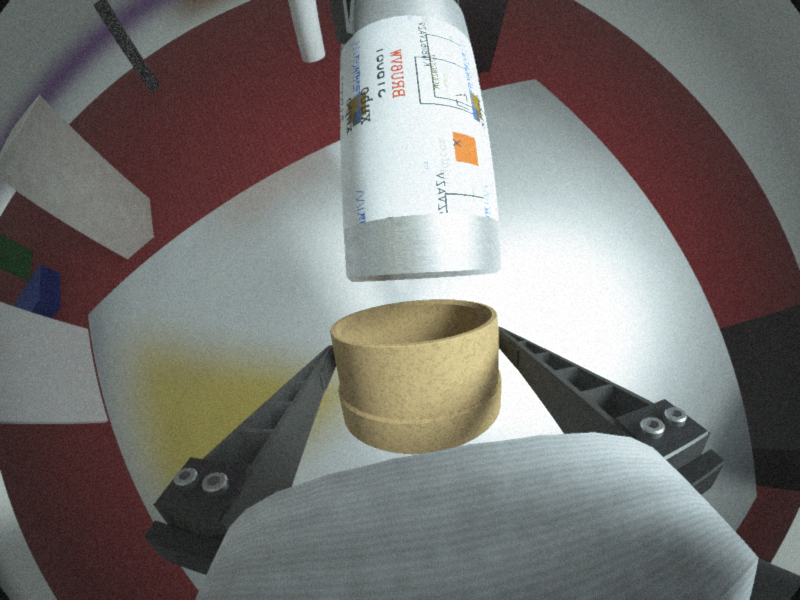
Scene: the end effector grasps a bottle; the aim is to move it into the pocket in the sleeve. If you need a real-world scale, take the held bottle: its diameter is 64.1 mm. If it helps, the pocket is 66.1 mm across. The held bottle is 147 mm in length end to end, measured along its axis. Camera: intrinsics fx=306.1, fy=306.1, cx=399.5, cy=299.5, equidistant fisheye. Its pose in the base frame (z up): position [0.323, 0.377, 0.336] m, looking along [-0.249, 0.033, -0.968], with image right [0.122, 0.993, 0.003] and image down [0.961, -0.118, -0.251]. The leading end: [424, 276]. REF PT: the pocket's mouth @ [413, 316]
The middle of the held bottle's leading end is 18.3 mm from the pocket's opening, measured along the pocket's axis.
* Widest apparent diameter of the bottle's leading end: 145 px
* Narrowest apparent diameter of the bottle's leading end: 3 px
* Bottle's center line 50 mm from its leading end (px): [416, 161]
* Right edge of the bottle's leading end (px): [494, 273]
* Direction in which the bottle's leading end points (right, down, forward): [0.06, 0.99, 0.09]
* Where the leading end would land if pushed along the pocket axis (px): [428, 319]
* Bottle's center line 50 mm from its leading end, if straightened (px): [411, 158]

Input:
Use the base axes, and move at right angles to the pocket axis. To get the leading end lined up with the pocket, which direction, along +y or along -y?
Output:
-y

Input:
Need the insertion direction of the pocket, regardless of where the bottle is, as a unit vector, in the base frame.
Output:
[0.90, 0.00, -0.43]

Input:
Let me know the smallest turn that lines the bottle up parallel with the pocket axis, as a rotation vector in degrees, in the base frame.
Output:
[1, 6, 3]

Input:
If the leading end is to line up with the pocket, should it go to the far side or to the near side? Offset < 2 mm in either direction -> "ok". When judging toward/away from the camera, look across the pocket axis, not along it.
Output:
Far side

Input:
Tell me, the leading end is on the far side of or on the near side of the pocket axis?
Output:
Near side

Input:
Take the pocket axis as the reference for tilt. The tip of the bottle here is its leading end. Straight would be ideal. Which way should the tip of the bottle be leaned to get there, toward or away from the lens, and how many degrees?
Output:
Away from the lens, 6°

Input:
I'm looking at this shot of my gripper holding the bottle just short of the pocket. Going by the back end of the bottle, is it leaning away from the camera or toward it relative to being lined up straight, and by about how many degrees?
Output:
Away from the camera, 6°

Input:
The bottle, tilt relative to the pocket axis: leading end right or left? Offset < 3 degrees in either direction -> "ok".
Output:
ok

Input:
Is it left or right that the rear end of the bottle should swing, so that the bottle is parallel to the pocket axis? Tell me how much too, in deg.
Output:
Left, 2 degrees

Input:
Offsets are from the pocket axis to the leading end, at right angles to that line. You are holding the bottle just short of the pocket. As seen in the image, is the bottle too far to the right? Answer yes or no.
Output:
Yes

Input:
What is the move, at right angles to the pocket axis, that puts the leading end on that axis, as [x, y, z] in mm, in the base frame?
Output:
[-3.0, -5.8, -6.4]
